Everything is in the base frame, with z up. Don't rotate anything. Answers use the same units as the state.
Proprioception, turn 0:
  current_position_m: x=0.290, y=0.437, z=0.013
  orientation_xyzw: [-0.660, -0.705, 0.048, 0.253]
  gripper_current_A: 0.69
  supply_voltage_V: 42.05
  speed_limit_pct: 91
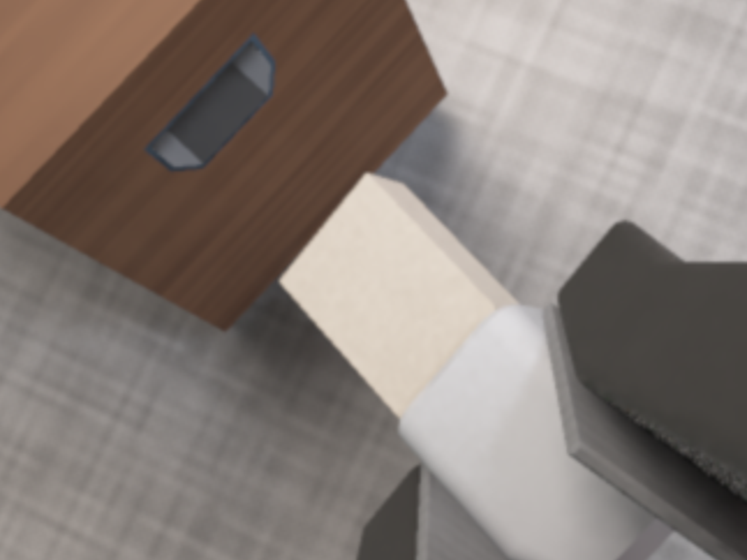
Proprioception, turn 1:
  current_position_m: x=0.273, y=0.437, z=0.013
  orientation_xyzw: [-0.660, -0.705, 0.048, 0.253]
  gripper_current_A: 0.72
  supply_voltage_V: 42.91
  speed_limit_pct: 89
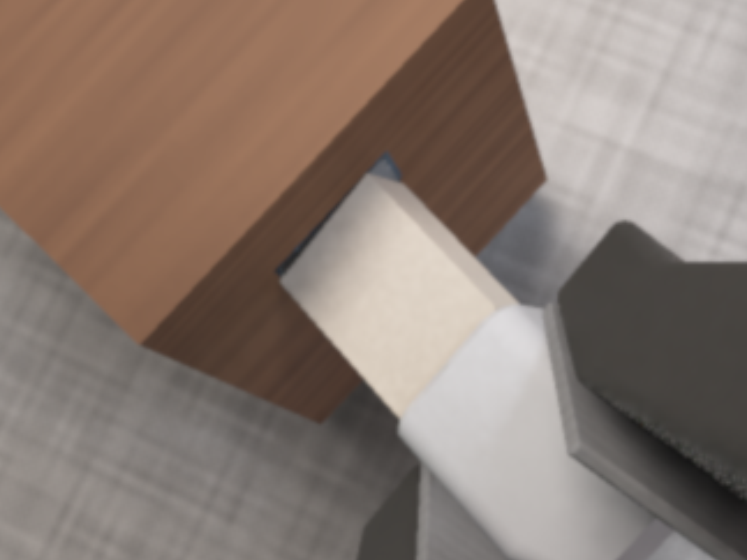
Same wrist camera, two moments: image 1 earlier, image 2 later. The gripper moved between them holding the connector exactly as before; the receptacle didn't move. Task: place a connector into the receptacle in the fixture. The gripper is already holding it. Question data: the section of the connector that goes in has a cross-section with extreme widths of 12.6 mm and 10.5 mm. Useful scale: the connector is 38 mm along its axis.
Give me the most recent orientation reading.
[-0.660, -0.705, 0.048, 0.253]
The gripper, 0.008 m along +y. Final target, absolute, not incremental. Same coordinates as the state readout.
x=0.273, y=0.445, z=0.013
